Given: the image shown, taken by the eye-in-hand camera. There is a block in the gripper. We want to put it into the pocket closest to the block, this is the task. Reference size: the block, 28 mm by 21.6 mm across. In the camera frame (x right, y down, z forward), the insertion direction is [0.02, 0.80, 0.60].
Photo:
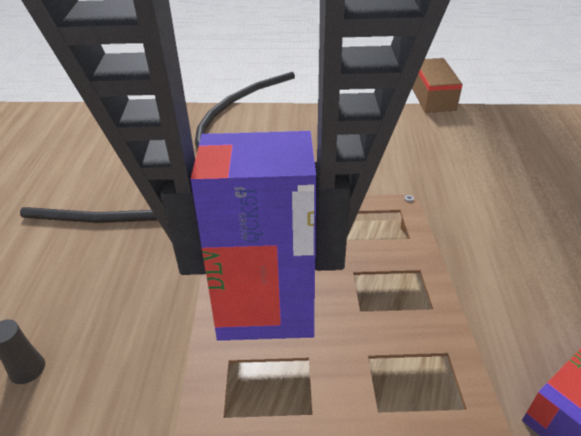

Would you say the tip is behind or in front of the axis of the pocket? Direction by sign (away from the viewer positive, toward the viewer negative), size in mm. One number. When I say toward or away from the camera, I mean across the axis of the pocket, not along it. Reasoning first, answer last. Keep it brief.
Tip at (266, 311), pocket at (268, 386)
Gap along the axis ≈ 39.5 mm
Pushed straight in, it lands at (271, 389)
Its miss has a component of 3.5 px toward the viewer
Scale that way ≈ 2.46 px/mm
Offset = 3.5 / 2.46 = 1.4 mm
So: -1.4

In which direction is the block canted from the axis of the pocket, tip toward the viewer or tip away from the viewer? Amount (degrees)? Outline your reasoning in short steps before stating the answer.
Tip at (266, 311)
50 mm back along its center line: (256, 170)
If it were straight, that would be at (256, 170)
The difference has a component of 0.4 px away from the viewer
At about 2.14 px/mm, that's 0.4 / 2.14 = 0.2 mm
Its back end leans asin(0.2 / 50) = 0° that way
So: 0 degrees

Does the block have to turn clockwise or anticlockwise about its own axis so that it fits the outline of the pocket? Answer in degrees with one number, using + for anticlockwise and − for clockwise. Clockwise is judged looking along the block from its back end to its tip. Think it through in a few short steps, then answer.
Across its tip, its midline runs from (219, 312) to (312, 309)
Matched to the pocket, that would run from (219, 312) to (312, 309)
So it's rolled about 0°
So: 0

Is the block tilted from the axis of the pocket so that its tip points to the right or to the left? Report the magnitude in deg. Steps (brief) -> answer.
Tip at (266, 311)
50 mm back along its center line: (256, 170)
If it were straight, that would be at (256, 170)
The difference has a component of 0.0 px to the left
At about 4.08 px/mm, that's 0.0 / 4.08 = 0.0 mm
Its back end leans asin(0.0 / 50) = 0° that way
So: 0 degrees

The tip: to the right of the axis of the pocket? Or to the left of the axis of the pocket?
right

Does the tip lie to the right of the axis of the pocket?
yes
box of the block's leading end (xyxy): [216, 284, 314, 340]
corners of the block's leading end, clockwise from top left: (222, 287), (310, 284), (314, 337), (216, 340)
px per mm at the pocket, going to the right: 2.9
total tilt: 0 degrees
